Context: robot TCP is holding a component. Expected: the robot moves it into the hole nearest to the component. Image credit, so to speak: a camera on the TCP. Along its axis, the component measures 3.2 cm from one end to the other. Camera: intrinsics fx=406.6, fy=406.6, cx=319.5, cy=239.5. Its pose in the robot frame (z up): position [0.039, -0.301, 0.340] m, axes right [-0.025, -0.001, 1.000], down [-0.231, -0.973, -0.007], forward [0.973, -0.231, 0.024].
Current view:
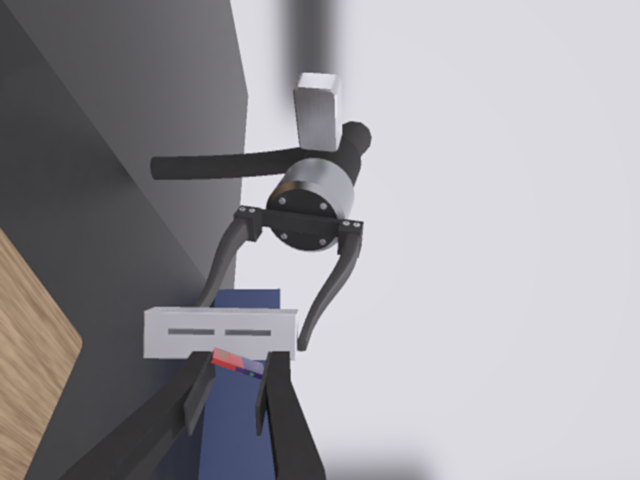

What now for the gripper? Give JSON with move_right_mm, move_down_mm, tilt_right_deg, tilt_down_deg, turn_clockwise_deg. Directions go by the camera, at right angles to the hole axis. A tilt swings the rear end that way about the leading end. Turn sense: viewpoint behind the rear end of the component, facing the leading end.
{"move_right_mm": 0.1, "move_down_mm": -5.8, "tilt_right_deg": -13, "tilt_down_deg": 7, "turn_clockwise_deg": -20}

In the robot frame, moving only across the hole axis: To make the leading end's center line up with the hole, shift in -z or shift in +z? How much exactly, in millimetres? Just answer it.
+z, 0.1 mm

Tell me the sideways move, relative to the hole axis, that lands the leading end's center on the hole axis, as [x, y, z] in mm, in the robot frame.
[1.4, 5.6, 0.1]

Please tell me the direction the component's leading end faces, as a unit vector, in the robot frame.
[0.92, -0.34, -0.21]

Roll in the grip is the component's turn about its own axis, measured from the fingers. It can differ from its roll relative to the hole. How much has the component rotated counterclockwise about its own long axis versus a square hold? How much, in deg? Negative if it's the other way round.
-21

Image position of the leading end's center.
(237,357)

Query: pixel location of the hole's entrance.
(247,332)

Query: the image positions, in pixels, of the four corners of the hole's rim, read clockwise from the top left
(224,329), (271,330), (271,336), (224,335)

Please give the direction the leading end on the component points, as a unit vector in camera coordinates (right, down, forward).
[-0.23, 0.12, 0.97]

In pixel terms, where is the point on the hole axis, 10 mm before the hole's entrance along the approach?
(244,336)

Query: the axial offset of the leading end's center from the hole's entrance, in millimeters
26.9 mm

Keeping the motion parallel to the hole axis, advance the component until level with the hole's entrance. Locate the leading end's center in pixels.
(247,343)

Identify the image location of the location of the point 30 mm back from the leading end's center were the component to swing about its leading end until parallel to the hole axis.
(222,378)
